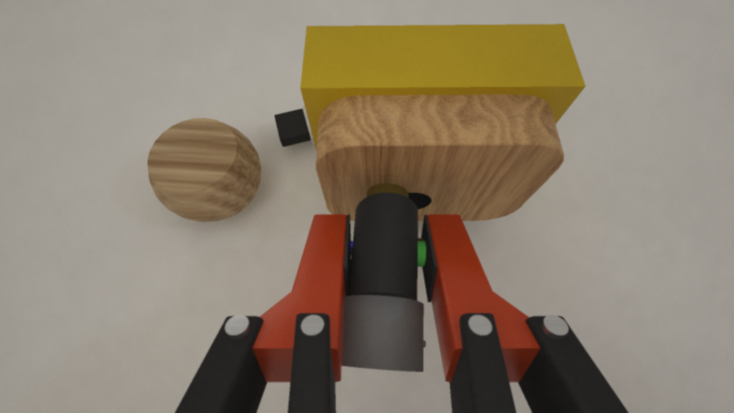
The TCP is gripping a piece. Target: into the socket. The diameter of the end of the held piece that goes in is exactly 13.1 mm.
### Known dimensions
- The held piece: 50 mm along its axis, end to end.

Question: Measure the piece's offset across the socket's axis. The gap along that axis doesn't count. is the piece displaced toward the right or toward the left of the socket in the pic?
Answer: toward the left

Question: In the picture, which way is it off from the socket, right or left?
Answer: left

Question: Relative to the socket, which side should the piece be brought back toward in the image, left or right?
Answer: Right

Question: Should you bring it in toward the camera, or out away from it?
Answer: Out away from it

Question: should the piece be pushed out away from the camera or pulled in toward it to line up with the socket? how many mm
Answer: pushed out away from the camera, 9.2 mm

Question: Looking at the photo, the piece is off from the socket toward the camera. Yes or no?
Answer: Yes

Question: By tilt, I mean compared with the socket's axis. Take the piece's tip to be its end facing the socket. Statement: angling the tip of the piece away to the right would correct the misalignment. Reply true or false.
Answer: false
